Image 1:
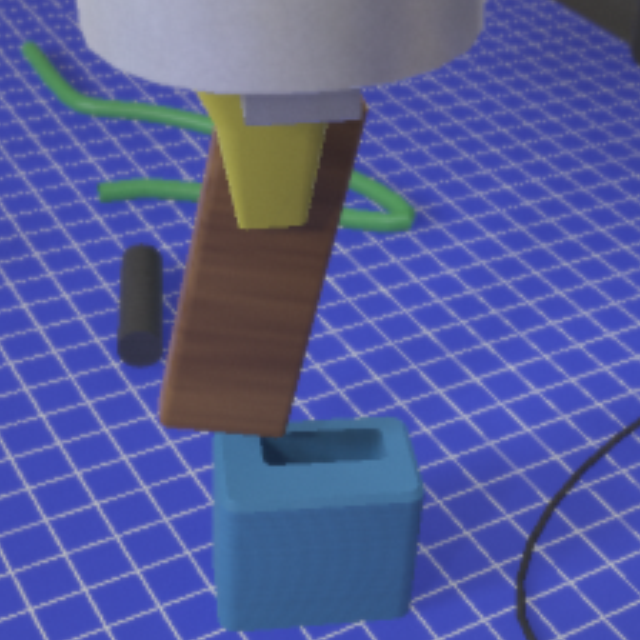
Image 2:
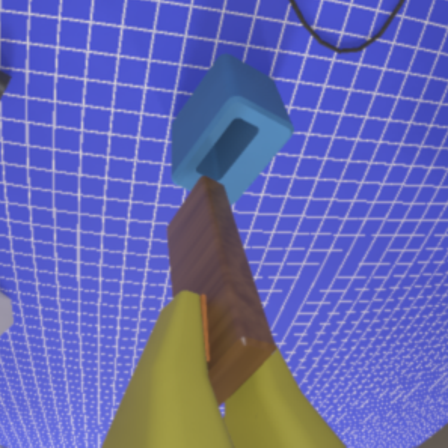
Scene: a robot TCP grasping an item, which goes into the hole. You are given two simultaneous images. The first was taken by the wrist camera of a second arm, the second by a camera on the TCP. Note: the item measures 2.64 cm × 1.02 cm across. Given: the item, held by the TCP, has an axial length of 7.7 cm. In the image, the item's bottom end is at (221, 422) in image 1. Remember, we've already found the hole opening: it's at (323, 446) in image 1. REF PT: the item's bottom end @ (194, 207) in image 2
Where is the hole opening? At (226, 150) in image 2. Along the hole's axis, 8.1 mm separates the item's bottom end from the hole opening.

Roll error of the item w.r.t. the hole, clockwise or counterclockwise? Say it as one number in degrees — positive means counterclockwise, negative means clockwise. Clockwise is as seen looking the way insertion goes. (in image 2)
0

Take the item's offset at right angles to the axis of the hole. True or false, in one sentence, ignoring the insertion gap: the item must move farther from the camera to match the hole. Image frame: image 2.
False, it must not move farther from the camera.

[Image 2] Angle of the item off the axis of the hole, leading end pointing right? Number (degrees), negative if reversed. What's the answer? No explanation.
-4

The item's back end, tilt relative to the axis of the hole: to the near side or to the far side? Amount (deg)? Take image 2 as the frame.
Near side, 10°

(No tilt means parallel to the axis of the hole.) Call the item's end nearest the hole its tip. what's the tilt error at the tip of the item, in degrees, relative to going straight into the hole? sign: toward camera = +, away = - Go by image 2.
-10°

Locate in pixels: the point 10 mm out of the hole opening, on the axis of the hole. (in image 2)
(230, 168)

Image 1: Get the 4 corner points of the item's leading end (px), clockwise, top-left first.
(163, 405), (275, 416), (279, 438), (164, 428)

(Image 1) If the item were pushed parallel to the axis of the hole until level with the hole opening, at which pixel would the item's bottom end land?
(220, 451)

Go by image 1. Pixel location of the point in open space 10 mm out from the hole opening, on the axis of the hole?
(326, 410)

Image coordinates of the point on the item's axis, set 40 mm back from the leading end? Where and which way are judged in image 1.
(258, 257)

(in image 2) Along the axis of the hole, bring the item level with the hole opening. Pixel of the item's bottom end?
(193, 192)

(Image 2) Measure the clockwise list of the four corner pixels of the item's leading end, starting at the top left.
(202, 176), (221, 185), (187, 235), (168, 227)

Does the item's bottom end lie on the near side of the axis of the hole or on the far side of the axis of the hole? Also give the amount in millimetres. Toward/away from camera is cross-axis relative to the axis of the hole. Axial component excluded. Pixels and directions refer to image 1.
Near side, 2.7 mm

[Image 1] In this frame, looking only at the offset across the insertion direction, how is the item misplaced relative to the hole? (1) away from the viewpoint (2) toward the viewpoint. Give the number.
2

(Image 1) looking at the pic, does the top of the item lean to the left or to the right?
right

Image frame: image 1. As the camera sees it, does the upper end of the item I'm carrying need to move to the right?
No
